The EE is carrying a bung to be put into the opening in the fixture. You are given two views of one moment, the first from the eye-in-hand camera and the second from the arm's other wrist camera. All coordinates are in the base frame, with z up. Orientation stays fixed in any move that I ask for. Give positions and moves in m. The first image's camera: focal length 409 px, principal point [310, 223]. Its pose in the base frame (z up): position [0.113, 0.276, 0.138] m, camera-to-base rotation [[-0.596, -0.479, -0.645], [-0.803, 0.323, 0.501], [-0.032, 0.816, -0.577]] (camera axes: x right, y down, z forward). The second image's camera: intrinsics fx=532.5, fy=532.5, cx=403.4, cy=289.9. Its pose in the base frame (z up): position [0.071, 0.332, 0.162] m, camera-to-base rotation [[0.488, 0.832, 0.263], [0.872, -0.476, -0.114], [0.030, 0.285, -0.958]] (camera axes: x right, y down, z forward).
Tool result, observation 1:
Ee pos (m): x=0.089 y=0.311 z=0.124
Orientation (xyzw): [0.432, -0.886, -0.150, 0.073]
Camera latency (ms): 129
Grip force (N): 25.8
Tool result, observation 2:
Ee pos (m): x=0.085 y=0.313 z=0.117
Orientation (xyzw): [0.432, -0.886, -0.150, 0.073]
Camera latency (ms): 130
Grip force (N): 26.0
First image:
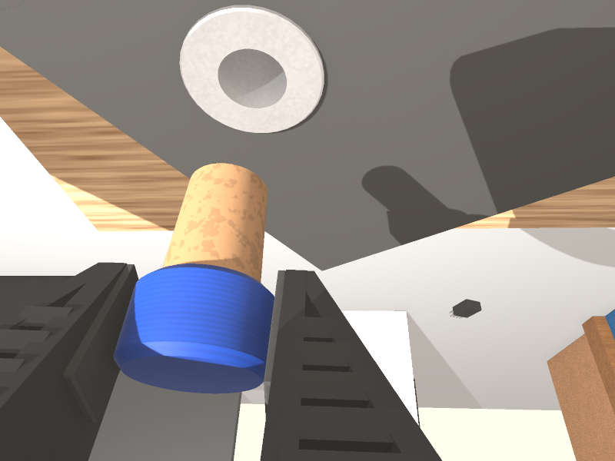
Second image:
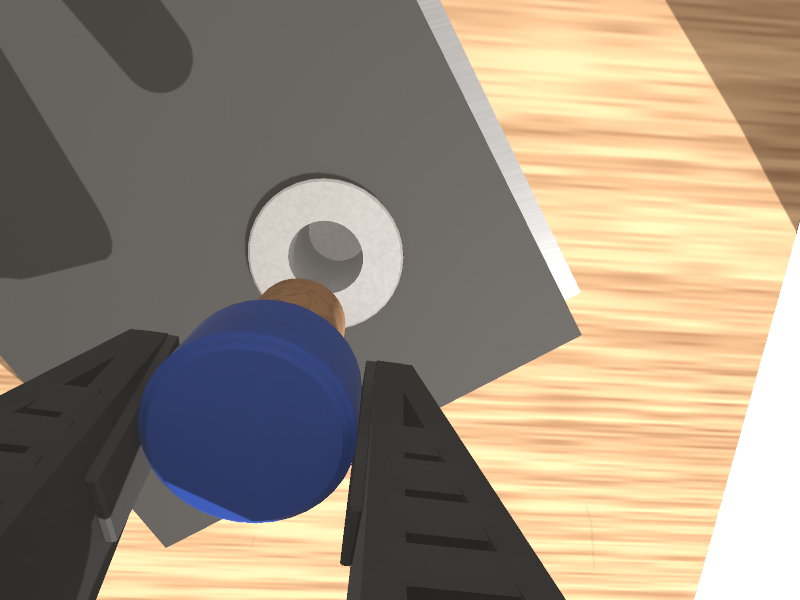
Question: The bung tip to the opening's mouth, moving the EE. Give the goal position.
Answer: x=0.084 y=0.314 z=0.090

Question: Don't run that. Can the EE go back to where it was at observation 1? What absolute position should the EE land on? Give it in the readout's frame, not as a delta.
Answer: x=0.089 y=0.311 z=0.124
